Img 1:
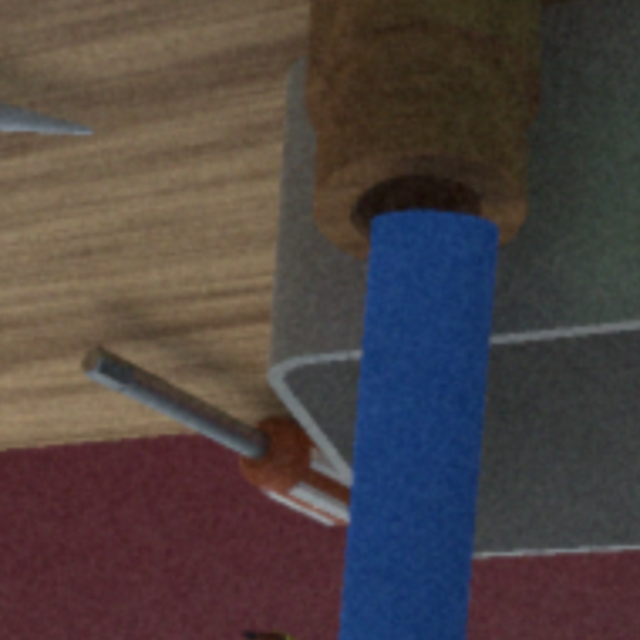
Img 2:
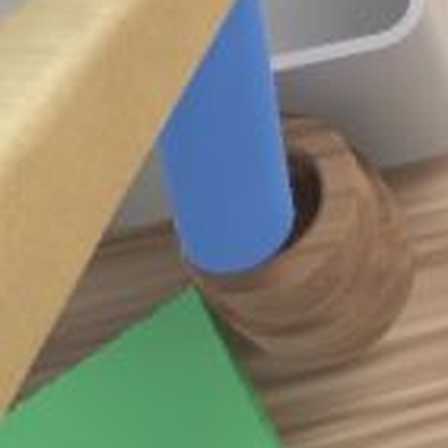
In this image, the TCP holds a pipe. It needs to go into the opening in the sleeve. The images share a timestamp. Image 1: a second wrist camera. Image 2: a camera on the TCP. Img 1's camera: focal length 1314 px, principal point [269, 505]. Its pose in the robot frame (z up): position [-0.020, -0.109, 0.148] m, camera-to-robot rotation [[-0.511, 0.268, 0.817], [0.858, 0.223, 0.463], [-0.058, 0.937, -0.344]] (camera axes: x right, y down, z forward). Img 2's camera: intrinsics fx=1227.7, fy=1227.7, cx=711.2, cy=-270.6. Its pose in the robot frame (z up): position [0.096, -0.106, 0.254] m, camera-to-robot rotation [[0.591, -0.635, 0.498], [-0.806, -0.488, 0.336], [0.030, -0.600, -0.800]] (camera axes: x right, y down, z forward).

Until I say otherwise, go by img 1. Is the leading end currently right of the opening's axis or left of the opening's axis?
Right

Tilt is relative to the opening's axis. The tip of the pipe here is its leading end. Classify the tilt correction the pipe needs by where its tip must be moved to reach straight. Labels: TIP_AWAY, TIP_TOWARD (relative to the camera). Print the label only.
TIP_AWAY

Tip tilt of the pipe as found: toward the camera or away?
As found, the tip is tilted 20° toward the camera.

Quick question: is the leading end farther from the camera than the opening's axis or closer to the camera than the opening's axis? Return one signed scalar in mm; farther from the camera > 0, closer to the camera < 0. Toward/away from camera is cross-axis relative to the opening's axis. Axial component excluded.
-5

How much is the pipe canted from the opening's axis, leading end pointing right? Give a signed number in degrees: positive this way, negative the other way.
3

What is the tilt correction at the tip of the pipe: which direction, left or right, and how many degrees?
Left, 3°
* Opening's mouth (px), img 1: [419, 215]
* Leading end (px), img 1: [435, 225]
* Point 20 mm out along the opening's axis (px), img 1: [416, 348]
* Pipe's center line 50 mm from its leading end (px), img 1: [404, 607]
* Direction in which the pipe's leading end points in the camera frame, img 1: [0.08, -1.00, -0.01]
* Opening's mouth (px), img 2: [266, 200]
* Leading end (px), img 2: [237, 224]
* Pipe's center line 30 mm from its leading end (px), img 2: [211, 93]
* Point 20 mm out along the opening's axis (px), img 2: [230, 161]
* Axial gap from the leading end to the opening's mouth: 5 mm
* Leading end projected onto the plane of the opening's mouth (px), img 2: [246, 232]
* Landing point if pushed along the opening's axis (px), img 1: [435, 195]

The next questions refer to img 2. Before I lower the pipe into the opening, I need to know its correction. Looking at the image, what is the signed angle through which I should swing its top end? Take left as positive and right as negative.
3°

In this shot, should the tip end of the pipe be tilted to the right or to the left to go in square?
It should be tilted to the right.
